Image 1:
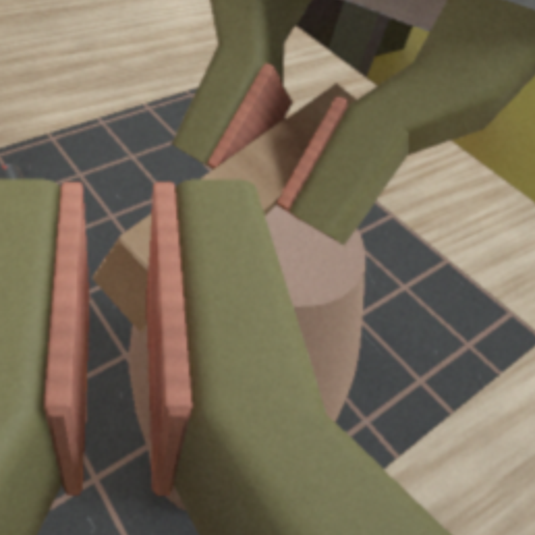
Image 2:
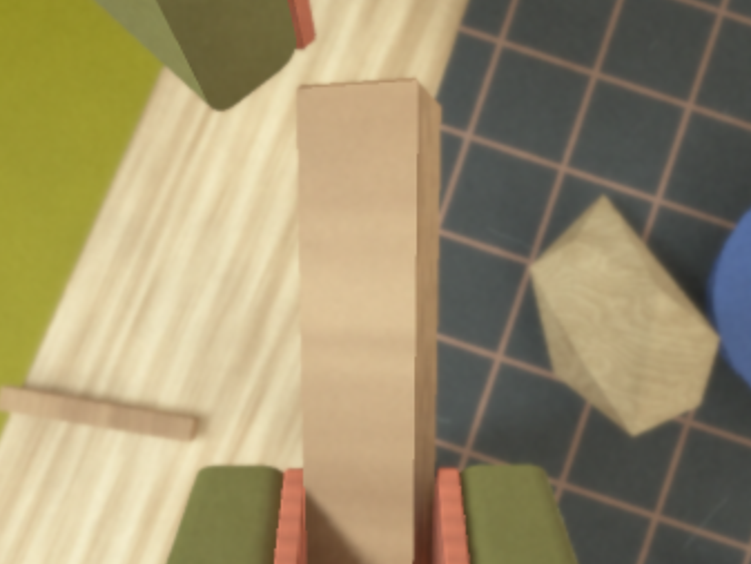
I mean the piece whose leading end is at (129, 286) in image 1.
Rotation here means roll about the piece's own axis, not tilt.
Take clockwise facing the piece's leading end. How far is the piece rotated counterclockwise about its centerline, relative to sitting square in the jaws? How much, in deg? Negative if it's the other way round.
-16
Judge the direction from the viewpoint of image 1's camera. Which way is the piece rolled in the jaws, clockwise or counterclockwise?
clockwise
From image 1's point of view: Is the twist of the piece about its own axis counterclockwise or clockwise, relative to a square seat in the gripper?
clockwise
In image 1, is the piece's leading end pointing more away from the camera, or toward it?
toward
